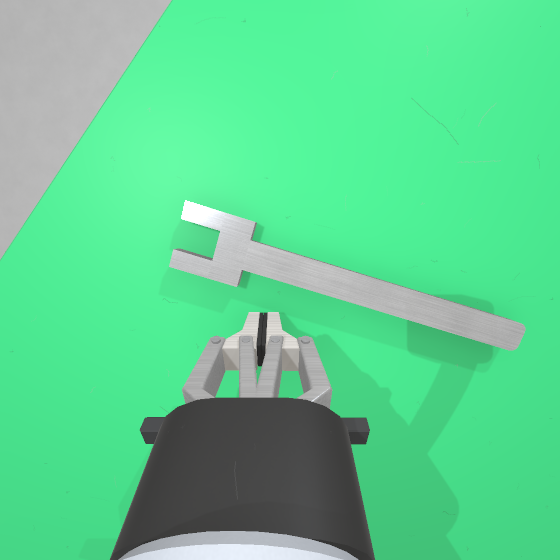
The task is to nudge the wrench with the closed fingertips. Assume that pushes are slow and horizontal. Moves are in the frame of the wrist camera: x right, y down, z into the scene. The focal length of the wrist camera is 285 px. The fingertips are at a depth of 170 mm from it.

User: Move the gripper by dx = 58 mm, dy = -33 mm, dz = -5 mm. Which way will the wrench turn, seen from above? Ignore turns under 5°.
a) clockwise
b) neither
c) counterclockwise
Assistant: b

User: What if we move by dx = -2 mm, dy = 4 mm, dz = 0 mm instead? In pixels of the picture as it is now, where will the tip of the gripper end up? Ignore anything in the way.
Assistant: (260, 329)
